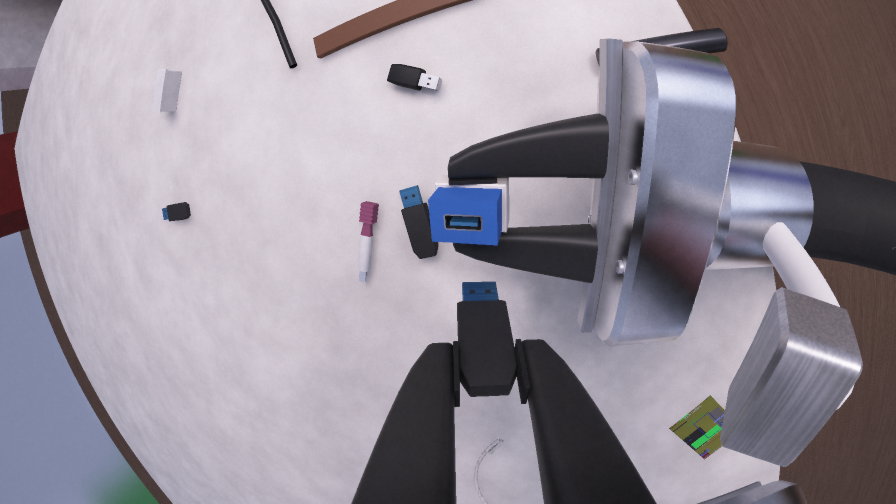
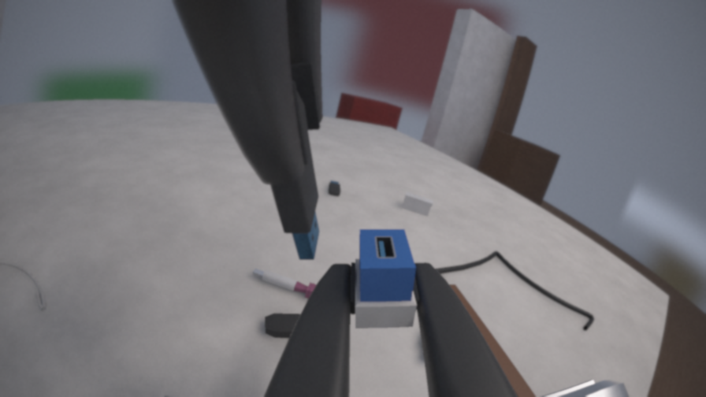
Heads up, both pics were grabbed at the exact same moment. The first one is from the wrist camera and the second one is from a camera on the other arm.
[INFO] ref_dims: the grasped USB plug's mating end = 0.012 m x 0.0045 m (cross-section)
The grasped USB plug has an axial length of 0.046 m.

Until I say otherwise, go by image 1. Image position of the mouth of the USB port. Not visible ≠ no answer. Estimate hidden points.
(462, 222)

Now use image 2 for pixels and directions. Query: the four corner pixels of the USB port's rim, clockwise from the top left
(376, 237), (390, 237), (394, 257), (378, 257)

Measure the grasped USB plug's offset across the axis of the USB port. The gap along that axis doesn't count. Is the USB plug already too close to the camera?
Yes

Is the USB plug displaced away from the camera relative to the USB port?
No

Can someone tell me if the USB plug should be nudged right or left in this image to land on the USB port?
It should be nudged right.

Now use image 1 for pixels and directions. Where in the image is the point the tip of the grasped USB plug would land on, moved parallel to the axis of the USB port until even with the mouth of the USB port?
(480, 280)

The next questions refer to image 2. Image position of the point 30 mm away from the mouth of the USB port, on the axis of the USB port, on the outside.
(389, 153)

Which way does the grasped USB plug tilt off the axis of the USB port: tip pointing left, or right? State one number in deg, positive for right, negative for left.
4

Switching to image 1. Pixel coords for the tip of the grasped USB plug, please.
(478, 286)

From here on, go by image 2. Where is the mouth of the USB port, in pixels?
(385, 246)

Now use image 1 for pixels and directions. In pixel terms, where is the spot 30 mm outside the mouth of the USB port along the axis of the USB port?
(439, 268)

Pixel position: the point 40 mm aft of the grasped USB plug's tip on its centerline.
(488, 373)

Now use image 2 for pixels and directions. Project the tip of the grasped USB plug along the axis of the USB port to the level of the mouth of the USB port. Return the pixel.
(310, 256)

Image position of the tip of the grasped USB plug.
(309, 245)

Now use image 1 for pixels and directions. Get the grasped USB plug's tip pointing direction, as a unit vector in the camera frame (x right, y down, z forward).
[-0.01, -0.56, 0.83]

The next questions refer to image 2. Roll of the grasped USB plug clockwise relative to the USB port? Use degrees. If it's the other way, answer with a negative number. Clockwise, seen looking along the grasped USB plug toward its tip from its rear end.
3

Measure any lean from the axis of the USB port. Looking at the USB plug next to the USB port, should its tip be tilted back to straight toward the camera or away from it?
Its tip should be tilted back toward the camera.

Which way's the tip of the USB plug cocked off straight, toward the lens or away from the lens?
Away

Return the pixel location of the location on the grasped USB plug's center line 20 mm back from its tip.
(297, 190)
